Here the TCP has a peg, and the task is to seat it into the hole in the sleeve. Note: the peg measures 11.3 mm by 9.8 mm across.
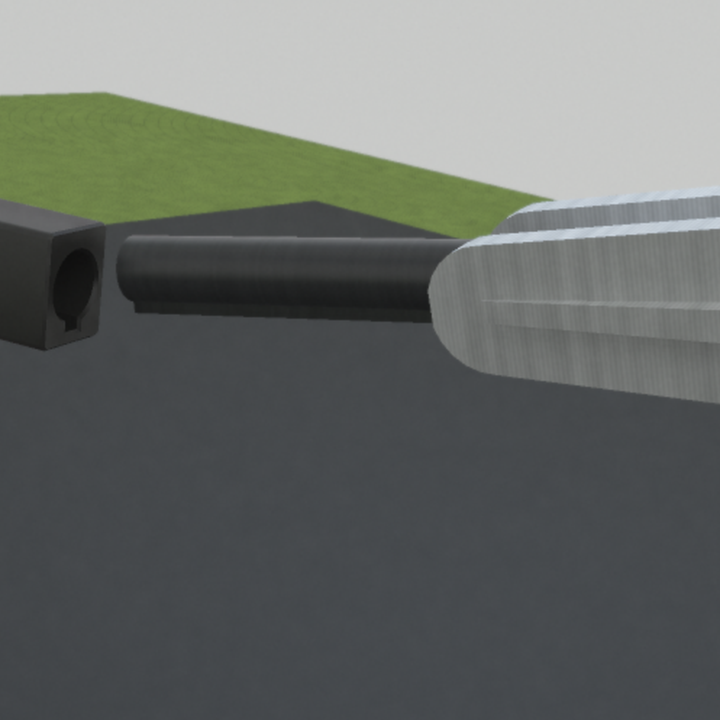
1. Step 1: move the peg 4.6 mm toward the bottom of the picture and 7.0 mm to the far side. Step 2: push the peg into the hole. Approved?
Not yet. That move goes the wrong way. Tilt the peg's back end 10.3 degrees toward the bottom of the picture and 2.4 degrees to the far side, pivoting on its tip. Roll it 3.9 degrees clockwise, as seen from its back end. Shift the peg 4.6 mm toward the bottom of the picture and 7.0 mm to the near side. Then slide it straight in.

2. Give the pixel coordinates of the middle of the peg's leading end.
(134, 268)

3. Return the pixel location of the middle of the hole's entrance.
(76, 286)

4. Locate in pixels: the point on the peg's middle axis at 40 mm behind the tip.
(380, 273)

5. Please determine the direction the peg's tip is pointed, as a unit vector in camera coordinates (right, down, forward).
[-0.90, -0.06, 0.43]

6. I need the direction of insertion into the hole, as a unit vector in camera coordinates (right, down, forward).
[-0.89, -0.24, 0.39]

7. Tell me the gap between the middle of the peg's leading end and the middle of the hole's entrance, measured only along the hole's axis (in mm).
4.6 mm

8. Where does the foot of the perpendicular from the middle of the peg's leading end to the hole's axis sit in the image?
(102, 293)

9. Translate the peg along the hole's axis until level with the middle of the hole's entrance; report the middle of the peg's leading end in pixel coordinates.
(108, 262)

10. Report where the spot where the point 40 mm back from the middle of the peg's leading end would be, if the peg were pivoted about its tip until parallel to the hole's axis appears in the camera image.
(376, 326)

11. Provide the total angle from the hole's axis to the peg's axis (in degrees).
10.6 degrees

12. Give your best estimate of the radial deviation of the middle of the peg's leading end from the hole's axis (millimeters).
8.4 mm
